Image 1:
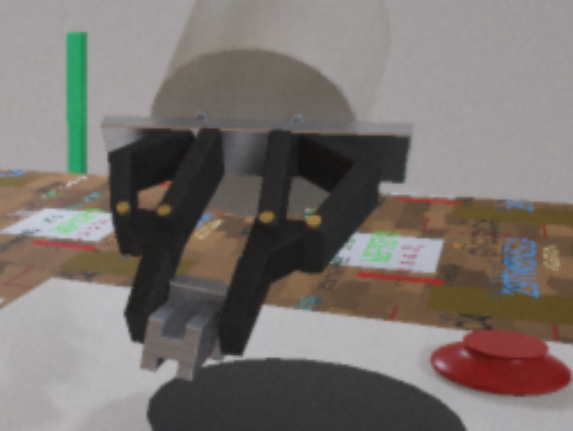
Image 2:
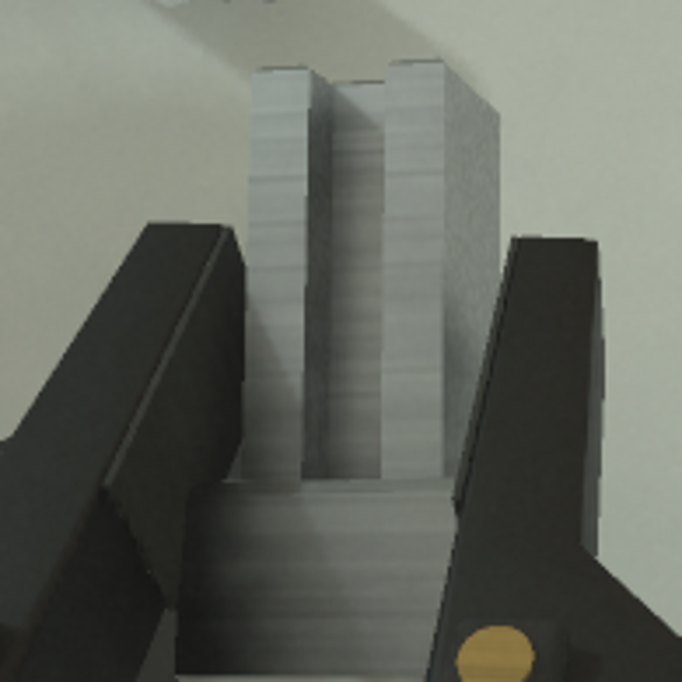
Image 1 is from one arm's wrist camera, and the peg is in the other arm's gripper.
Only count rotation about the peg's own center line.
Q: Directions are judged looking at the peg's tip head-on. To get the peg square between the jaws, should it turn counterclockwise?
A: yes
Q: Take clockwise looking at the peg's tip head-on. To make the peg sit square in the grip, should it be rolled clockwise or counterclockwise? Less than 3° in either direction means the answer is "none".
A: counterclockwise
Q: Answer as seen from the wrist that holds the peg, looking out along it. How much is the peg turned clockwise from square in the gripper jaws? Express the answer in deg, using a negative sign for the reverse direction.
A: -6
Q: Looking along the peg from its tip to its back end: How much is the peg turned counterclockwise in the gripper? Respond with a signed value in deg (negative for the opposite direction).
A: -6
